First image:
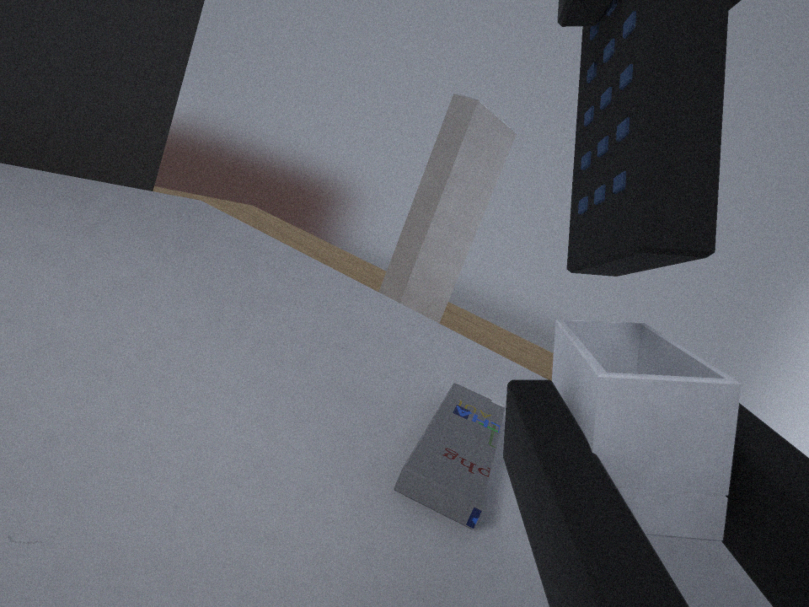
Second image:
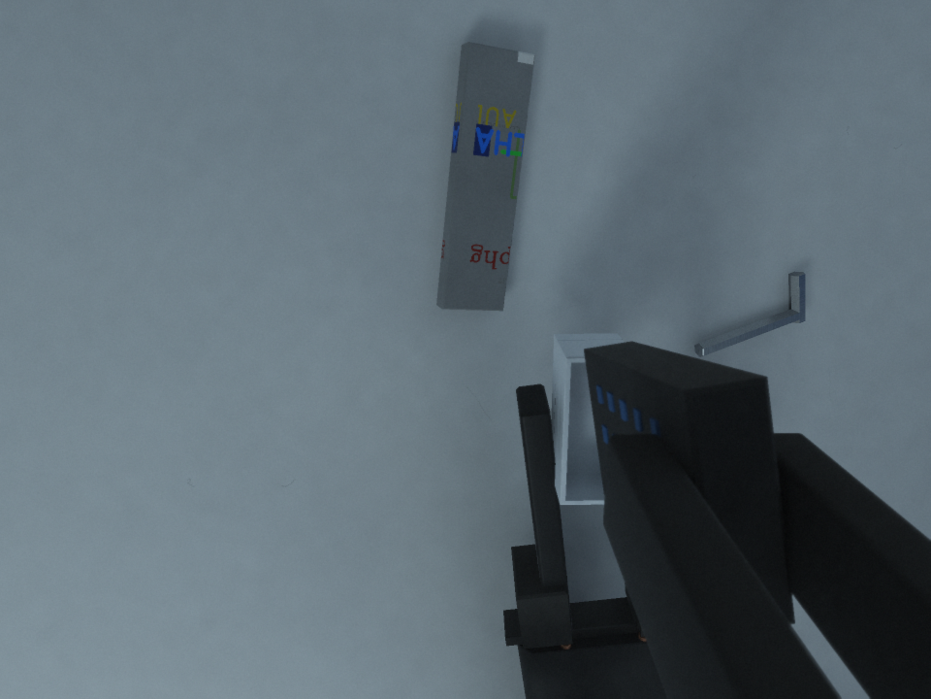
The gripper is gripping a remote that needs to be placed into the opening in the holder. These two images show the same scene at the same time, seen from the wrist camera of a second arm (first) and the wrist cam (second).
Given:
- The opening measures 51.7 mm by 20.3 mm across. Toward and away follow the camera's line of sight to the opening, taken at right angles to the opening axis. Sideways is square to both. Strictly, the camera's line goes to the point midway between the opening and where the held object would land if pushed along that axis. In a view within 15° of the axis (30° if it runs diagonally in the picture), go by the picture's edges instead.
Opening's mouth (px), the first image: (627, 343)
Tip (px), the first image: (627, 266)
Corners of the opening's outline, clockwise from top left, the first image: (563, 320), (640, 323), (725, 378), (606, 372)
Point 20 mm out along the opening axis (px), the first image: (634, 254)
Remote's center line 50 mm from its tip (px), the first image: (640, 65)
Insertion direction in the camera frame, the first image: [-0.02, 0.99, 0.15]
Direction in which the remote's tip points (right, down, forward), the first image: [-0.08, 1.00, -0.04]
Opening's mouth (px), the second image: (597, 433)
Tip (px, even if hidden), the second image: (616, 417)
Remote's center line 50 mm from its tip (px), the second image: (674, 460)
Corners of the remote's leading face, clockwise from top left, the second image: (586, 351), (628, 344), (646, 482), (605, 489)
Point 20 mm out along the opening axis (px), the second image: (610, 460)
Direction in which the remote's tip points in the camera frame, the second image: [-0.03, -0.09, 1.00]
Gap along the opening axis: 0.016 m
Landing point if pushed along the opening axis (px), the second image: (605, 399)
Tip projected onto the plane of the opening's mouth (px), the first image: (622, 332)
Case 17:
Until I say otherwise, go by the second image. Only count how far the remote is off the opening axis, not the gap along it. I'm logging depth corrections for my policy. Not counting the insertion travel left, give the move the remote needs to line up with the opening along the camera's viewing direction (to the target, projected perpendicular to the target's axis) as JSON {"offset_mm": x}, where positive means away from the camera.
{"offset_mm": 10}
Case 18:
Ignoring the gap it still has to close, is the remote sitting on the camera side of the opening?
Yes
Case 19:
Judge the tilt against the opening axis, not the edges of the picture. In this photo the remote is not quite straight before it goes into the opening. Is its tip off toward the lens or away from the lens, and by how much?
Away from the lens, 9°
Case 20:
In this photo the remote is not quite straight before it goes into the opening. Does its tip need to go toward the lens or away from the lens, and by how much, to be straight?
Toward the lens, 9°
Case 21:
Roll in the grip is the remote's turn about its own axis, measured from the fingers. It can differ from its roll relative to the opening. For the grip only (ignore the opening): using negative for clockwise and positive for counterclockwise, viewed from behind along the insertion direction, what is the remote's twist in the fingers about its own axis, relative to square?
8°
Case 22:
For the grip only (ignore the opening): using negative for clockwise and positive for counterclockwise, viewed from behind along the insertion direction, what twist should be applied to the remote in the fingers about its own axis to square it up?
-8°
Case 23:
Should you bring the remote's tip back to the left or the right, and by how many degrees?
The right, 7°
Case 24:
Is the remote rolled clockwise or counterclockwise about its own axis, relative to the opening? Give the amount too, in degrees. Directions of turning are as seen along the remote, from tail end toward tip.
Counterclockwise, 8 degrees
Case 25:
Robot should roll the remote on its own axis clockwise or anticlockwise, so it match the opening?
clockwise
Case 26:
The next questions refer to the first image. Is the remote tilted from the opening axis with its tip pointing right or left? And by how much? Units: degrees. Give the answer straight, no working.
Right, 1 degree
